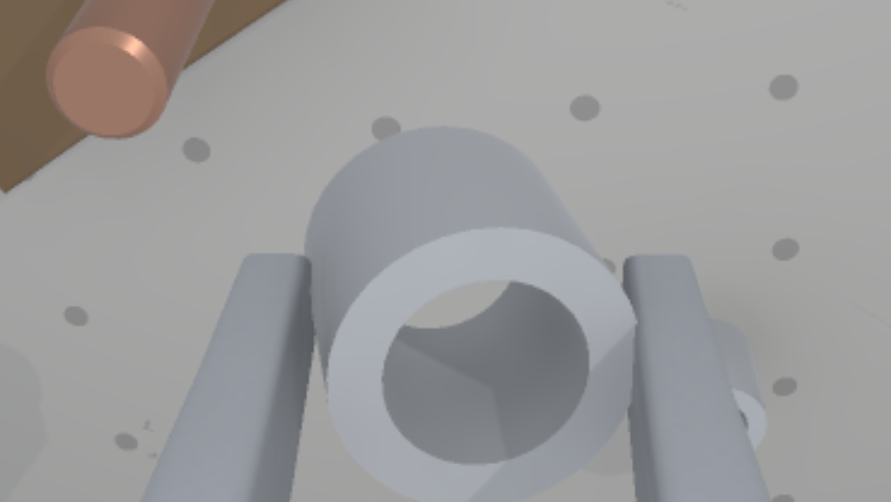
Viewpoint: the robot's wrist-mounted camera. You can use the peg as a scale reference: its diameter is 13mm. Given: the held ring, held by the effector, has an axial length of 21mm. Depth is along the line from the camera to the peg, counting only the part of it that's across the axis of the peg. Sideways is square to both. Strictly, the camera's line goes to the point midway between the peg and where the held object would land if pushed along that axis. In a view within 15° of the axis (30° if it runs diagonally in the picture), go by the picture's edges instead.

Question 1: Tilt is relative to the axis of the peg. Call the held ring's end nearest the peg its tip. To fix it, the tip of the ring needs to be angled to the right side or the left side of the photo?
It needs to be angled to the right side.

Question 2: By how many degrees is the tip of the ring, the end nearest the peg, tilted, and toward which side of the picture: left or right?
7° to the left

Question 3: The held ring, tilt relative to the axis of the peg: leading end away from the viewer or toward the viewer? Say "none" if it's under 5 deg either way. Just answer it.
Away

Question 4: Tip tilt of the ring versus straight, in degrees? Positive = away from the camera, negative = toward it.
+15°

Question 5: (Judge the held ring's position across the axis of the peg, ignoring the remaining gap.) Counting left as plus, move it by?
33 mm

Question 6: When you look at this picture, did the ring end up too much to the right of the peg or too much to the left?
right

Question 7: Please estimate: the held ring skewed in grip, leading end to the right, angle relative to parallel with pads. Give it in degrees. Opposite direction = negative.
-12
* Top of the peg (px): (103, 89)
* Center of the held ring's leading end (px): (435, 250)
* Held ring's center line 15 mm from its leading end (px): (470, 334)
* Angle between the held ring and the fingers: 17 deg
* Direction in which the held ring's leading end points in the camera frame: [-0.21, -0.32, 0.92]
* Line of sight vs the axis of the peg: 33 deg
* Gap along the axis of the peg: 26 mm
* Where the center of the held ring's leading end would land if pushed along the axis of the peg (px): (447, 97)
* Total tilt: 17 deg
